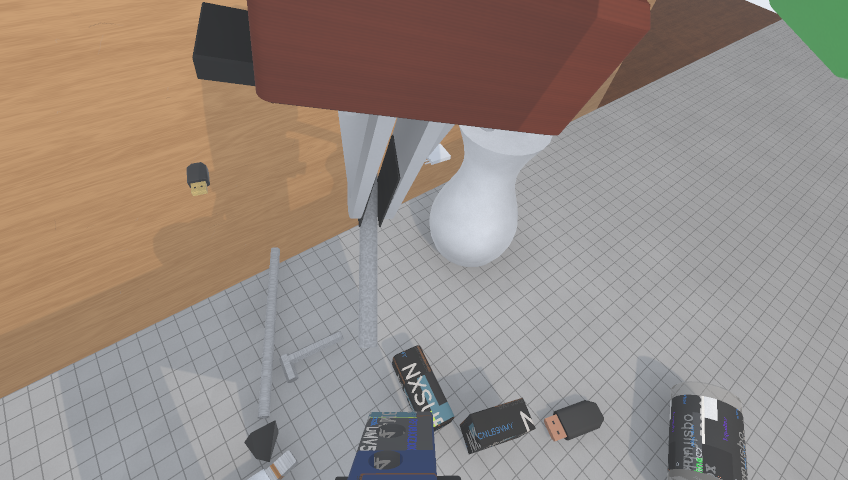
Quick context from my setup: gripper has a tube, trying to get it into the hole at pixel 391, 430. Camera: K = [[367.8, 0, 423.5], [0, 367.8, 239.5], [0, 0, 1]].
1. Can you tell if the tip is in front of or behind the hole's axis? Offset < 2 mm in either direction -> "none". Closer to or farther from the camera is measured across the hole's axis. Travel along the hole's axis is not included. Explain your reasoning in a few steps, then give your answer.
Tip at [367, 346], hole at [391, 430]
Gap along the axis ≈ 26.9 mm
Pushed straight in, it lands at [367, 421]
Its miss has a component of 10.9 px away from the viewer
Scale that way ≈ 1.26 px/mm
Offset = 10.9 / 1.26 = 8.7 mm
Final answer: Behind
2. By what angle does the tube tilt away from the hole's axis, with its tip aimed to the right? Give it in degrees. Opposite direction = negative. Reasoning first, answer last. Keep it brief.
Tip at [367, 346]
50 mm back along its center line: [368, 216]
If it were straight, that would be at [368, 213]
The difference has a component of 0.6 px to the left
At about 2.6 px/mm, that's 0.6 / 2.6 = 0.2 mm
Its rear end leans asin(0.2 / 50) = 0° that way
Final answer: 0
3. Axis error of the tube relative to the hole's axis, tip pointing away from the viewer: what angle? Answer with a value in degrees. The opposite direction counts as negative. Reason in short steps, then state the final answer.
If it were straight, the tube would be seen about 77° from end-on
It's seen about 85° from end-on
Its rear end leans 85 - 77 = 8° away from the viewer, so its tip points toward the viewer
Final answer: -8
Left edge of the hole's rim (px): [375, 431]
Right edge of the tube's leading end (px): [377, 346]
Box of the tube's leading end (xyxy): [358, 346, 377, 347]
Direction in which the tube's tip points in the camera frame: [0.02, 0.98, -0.19]
